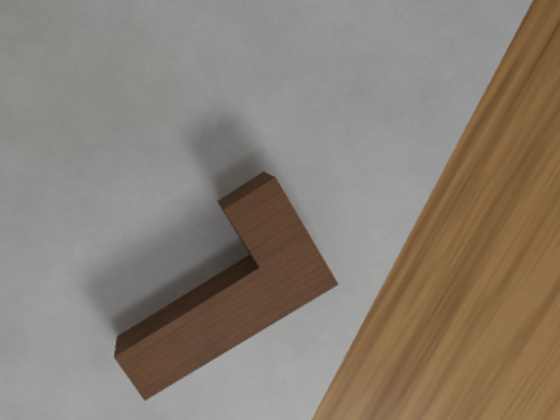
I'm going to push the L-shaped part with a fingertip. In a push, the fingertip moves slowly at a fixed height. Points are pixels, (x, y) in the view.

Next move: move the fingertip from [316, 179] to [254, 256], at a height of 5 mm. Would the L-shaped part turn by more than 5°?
No
